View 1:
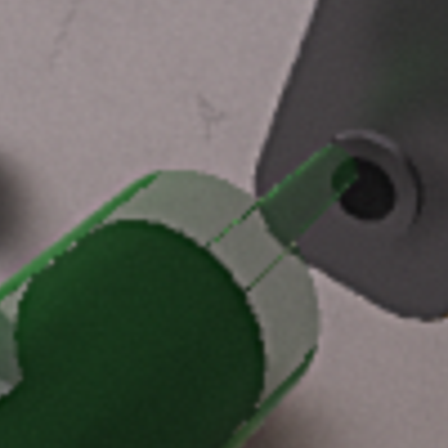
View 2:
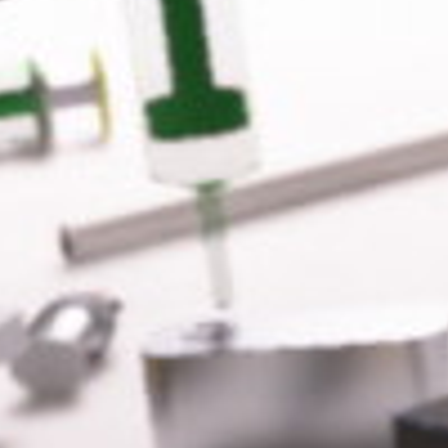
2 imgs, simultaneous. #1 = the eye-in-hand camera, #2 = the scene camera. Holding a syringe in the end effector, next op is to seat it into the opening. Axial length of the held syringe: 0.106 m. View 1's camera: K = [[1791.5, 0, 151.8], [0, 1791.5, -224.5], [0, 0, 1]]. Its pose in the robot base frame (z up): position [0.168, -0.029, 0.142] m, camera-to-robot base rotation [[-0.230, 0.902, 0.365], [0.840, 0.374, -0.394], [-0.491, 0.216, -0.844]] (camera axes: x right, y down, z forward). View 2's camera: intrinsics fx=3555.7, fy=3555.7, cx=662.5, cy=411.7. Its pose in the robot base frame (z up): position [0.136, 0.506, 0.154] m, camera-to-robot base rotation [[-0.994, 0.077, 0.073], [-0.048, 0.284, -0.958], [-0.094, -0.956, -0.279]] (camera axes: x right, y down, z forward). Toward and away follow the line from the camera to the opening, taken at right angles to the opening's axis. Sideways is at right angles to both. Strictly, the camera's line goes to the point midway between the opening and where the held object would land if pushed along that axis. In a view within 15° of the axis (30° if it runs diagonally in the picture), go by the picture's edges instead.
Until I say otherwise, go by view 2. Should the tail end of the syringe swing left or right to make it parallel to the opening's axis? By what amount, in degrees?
0.5° right

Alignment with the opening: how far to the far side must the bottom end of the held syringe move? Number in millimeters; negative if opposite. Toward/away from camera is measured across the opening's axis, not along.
-2

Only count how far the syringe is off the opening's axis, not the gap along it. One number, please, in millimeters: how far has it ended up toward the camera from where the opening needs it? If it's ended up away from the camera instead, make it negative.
-2 mm

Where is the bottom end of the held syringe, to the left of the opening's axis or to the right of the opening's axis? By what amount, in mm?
3 mm right

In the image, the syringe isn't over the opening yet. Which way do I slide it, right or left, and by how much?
Left, 3 mm

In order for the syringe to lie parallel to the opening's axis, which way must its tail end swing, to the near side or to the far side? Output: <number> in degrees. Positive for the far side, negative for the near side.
-1.5

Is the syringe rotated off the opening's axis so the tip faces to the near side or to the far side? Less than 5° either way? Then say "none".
none
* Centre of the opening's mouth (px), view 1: (363,190)
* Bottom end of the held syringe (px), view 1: (336,166)
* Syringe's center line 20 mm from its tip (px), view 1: (224,270)
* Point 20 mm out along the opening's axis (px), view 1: (262,295)
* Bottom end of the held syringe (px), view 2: (224,306)
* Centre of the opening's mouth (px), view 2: (209,325)
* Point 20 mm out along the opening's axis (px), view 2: (194,208)
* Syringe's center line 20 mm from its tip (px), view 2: (208,189)
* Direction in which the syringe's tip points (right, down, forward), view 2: [0.11, 0.96, 0.25]
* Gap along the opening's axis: 2 mm
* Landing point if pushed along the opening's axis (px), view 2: (226,320)
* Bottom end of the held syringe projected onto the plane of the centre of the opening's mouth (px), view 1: (348,154)

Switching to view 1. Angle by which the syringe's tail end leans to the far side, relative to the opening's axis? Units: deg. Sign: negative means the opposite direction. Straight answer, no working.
1.3

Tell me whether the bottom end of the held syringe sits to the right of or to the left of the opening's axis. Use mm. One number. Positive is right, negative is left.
-3

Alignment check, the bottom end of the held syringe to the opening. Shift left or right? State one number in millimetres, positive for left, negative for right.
-3
